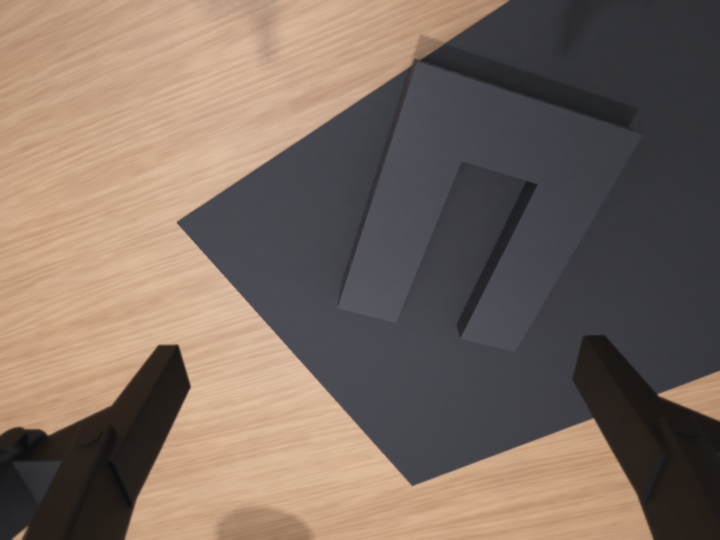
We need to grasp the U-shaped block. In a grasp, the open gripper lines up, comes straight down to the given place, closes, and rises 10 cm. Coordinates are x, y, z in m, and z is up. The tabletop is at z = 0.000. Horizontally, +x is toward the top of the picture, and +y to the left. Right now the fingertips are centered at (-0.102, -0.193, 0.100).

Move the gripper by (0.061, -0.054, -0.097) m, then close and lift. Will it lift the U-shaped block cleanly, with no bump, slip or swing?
No
